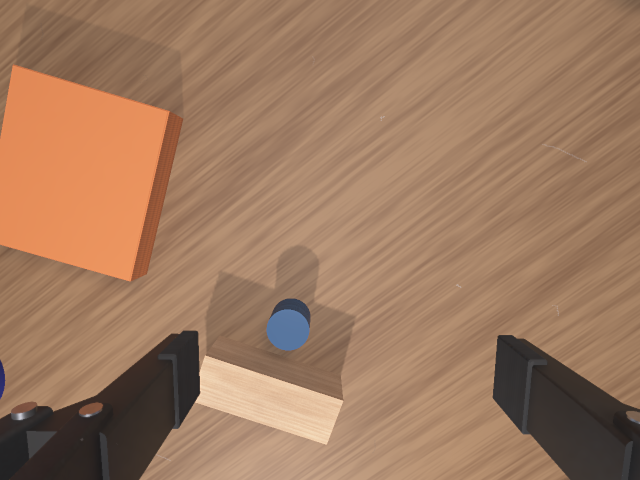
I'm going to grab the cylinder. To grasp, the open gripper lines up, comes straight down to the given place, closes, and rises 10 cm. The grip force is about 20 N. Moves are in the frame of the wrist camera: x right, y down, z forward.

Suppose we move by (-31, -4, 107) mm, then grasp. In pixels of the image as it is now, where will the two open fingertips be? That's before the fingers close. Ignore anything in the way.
(208, 301) and (370, 304)

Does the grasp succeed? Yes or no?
Yes

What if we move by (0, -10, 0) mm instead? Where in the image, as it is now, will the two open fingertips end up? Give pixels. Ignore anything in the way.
(201, 336) and (495, 340)
